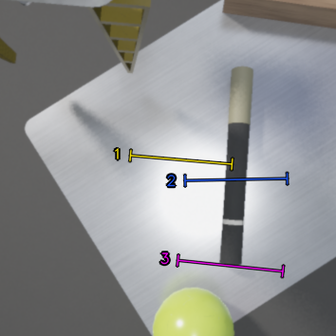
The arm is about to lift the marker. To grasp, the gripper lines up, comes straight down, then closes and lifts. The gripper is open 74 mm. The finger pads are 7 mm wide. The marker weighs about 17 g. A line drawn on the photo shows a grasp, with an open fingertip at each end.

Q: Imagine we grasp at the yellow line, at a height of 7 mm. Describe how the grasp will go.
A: A finger hits the marker on the way in.
